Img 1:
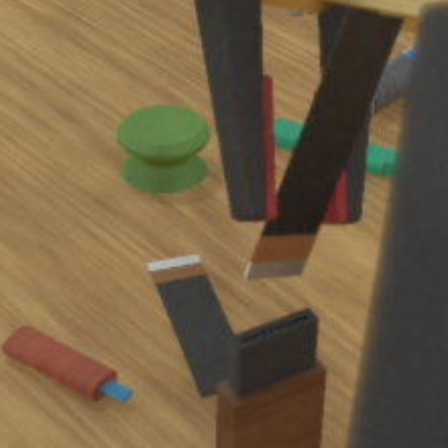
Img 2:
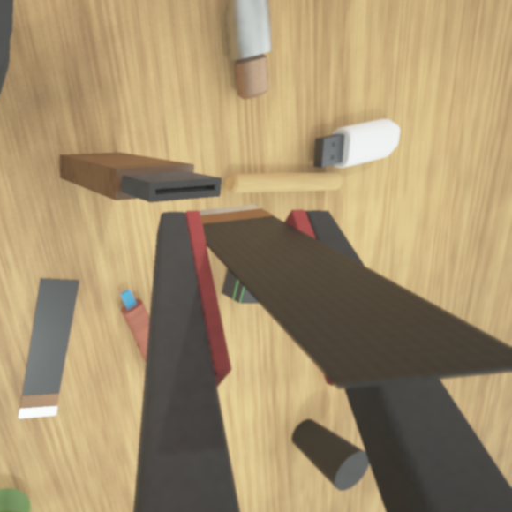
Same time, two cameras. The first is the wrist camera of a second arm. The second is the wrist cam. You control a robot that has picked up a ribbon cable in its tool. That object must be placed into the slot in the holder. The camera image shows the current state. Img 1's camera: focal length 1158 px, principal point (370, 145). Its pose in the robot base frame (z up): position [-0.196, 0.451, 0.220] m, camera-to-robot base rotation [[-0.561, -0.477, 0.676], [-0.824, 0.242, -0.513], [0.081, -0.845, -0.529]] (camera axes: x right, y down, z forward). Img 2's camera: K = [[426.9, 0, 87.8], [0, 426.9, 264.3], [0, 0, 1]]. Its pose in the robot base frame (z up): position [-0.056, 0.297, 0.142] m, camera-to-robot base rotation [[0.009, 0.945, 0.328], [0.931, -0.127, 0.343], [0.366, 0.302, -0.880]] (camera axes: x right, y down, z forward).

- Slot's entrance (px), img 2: (186, 189)

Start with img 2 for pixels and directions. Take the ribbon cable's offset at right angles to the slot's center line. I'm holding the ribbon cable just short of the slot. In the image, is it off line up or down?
down
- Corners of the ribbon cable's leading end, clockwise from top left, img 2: (178, 212), (253, 204), (253, 207), (178, 215)

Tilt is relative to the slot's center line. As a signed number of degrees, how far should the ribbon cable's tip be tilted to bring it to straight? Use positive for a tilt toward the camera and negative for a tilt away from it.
+19.8°

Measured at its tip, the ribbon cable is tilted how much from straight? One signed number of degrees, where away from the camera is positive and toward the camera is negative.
+19.8°
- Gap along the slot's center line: 12 mm
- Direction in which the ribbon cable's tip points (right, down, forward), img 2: [-0.01, -0.34, 0.94]
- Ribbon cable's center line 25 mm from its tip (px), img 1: (315, 169)
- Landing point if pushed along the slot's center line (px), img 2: (184, 200)

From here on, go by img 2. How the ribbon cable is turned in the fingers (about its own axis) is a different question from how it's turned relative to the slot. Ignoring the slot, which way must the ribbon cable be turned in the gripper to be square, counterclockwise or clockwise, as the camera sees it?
It must be turned clockwise in the gripper.
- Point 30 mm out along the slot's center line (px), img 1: (280, 210)

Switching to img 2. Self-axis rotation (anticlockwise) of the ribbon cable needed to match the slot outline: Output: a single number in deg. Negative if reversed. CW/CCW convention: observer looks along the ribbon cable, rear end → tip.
-6.0
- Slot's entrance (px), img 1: (275, 327)
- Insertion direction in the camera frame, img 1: [-0.08, 0.84, 0.53]
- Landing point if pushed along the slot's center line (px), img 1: (270, 320)
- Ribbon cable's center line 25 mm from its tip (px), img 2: (264, 246)
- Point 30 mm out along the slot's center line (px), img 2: (288, 216)
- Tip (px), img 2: (216, 210)
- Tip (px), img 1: (272, 276)

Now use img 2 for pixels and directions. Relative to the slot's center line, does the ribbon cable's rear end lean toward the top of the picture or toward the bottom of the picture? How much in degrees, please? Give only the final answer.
6.6 deg down

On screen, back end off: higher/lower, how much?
Lower, 6.6°

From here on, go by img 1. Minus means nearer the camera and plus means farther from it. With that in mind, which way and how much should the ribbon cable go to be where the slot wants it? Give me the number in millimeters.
-2 mm

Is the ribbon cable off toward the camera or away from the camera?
away from the camera

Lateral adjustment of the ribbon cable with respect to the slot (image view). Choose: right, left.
Right
